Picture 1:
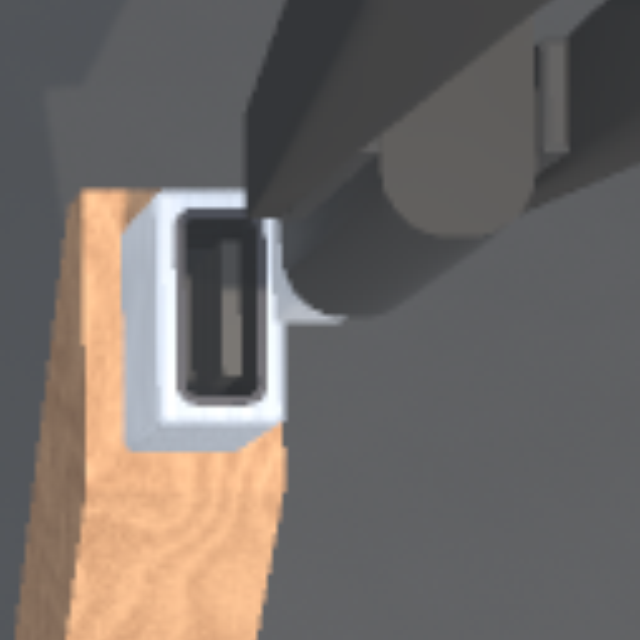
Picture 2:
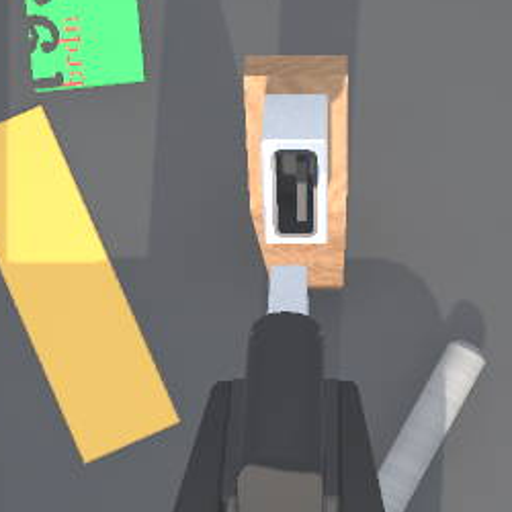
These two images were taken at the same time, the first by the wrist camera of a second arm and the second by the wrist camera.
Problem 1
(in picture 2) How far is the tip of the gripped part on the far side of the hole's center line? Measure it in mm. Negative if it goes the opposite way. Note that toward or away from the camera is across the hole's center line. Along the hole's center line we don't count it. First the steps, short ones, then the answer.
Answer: Picture 2: leading end at (290,304), hole at (294,194)
Picture 1: leading end at (305,230), hole at (221,306)
Let g be the gap along the axis, d the offset away from picture 2's camera, and s the offset to the right in picture 2
s ≈ 0.0 mm
In picture 2 it looks 13.6 mm out along the axis: 0.5 g + 0.87 d = 13.6
In picture 1 it looks 7.2 mm out along the axis: 0.26 g - 0.67 d + 0.7 s = 7.2
Solving: g = 27.4 mm, d = -0.1 mm
Answer: -0.1

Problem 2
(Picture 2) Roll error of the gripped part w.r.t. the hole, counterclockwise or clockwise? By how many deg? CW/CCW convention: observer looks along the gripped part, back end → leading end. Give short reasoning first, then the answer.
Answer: Across its leading end, its midline runs from (272,304) to (307,304)
Matched to the hole, that would run from (272,304) to (307,304)
So it's rolled about 0°
Answer: 0 deg

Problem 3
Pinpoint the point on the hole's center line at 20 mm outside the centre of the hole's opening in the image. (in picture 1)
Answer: (281,253)

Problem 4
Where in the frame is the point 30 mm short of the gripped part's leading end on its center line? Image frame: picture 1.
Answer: (424,125)

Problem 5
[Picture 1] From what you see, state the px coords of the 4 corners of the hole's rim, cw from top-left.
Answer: (183,217), (255,217), (258,395), (186,395)

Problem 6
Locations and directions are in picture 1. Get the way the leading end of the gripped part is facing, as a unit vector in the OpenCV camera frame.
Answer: [-0.06, 0.01, 1.00]

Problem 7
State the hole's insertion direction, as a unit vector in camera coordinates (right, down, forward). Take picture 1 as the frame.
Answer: [-0.06, 0.01, 1.00]

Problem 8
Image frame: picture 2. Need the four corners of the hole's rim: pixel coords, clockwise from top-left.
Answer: (275,154), (312,154), (313,233), (277,233)

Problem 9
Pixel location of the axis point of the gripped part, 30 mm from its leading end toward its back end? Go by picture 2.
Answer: (282,465)

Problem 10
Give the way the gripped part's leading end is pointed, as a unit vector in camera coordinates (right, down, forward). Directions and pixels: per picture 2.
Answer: [0.00, -0.66, 0.75]

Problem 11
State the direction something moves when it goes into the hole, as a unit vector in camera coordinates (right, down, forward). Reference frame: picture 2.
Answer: [0.00, -0.66, 0.75]

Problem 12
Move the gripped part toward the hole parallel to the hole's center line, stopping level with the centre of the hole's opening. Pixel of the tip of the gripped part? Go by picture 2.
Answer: (294,193)

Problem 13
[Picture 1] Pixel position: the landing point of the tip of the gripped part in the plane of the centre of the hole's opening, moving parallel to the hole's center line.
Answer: (221,304)
